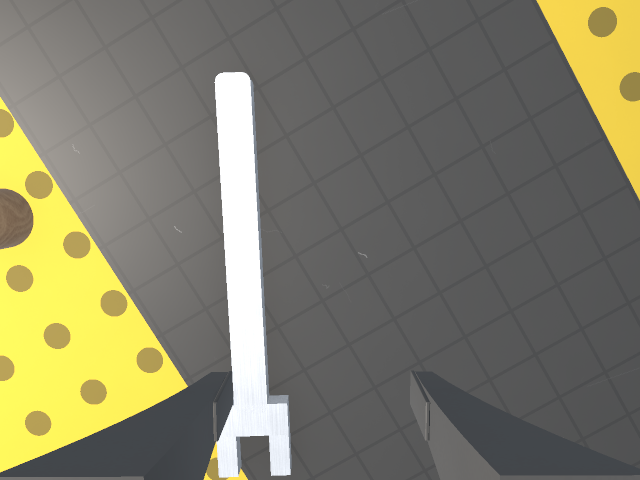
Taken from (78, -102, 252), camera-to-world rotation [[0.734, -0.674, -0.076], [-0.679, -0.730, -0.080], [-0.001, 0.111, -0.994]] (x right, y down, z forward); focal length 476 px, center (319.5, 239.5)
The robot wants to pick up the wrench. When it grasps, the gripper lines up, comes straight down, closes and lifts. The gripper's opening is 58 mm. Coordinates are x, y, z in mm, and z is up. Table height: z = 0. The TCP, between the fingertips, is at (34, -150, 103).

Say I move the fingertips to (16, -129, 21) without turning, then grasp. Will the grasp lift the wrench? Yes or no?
No
